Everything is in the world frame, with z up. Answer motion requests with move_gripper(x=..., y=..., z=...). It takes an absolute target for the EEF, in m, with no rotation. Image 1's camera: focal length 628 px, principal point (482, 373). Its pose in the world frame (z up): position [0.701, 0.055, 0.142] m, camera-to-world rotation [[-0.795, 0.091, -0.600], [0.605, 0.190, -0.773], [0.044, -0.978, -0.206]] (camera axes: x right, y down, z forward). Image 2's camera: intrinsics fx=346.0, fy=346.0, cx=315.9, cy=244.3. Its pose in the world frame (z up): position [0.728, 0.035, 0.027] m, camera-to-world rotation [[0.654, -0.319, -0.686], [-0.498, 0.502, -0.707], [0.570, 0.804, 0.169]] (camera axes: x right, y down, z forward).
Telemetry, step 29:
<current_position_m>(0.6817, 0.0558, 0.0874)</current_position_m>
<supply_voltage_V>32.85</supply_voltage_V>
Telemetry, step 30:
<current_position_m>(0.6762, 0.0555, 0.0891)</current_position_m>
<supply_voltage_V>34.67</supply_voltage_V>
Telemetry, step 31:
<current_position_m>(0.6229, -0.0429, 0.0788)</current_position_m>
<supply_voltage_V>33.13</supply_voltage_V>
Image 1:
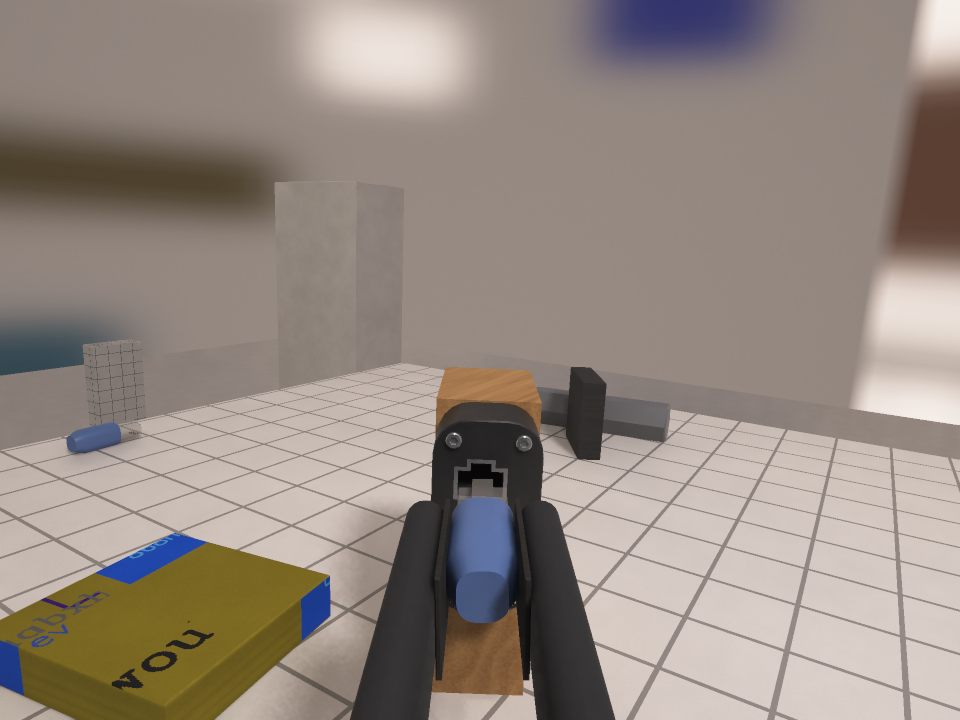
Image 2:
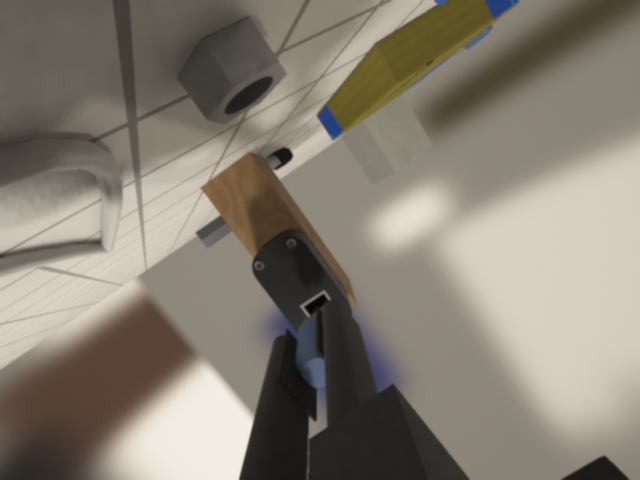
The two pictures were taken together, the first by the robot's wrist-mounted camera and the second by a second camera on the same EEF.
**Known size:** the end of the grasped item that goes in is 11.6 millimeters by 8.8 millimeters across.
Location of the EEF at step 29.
(0.6817, 0.0558, 0.0874)
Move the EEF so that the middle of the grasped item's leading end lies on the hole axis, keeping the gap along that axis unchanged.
move_gripper(x=0.6233, y=-0.0432, z=0.0780)
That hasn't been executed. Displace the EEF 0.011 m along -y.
move_gripper(x=0.6229, y=-0.0539, z=0.0788)
